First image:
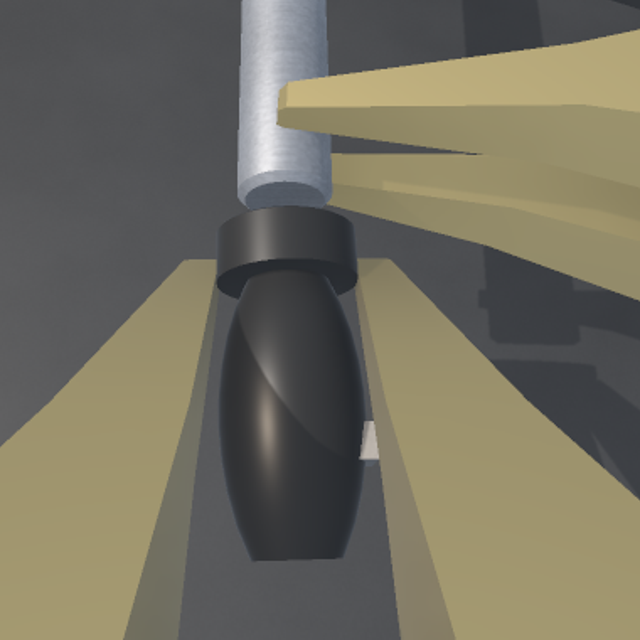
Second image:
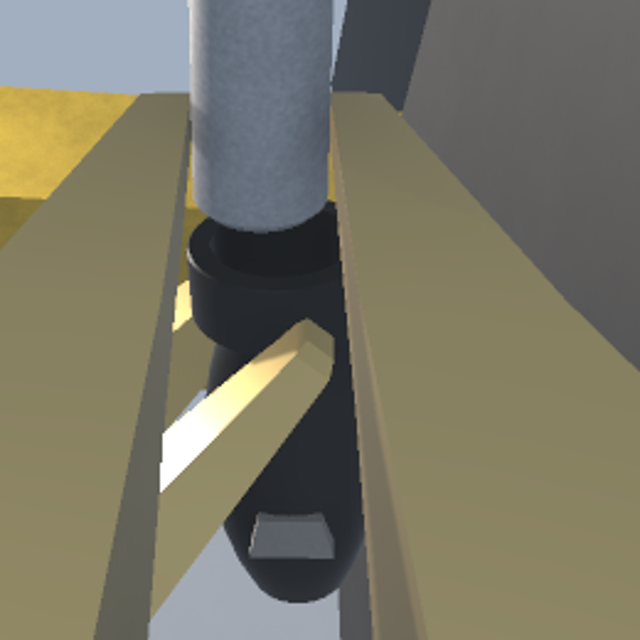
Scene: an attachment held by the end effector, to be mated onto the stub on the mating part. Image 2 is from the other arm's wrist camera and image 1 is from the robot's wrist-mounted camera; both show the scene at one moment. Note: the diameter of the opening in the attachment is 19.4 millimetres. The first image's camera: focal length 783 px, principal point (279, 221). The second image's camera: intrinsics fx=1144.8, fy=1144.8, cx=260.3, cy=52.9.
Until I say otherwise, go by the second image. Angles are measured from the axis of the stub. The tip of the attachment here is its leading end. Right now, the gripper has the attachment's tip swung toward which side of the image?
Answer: Left
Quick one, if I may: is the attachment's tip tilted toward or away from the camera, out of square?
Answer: Away
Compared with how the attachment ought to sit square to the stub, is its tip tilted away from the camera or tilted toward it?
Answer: Away from the camera
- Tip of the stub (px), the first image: (284, 200)
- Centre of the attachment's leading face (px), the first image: (285, 233)
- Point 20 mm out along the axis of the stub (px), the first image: (285, 301)
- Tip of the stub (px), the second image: (260, 203)
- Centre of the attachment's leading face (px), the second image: (282, 239)
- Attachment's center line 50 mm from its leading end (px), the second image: (297, 532)
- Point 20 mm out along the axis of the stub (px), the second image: (259, 328)
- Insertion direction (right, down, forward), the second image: [0.00, -0.93, -0.38]
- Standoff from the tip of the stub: 5.4 mm
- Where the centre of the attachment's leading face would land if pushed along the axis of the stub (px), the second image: (282, 204)
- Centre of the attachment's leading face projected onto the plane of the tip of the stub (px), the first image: (285, 208)
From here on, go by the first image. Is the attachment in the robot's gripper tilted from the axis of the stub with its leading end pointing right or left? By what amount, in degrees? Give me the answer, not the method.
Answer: Left, 2 degrees
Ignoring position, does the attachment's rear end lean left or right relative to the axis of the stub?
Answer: Right
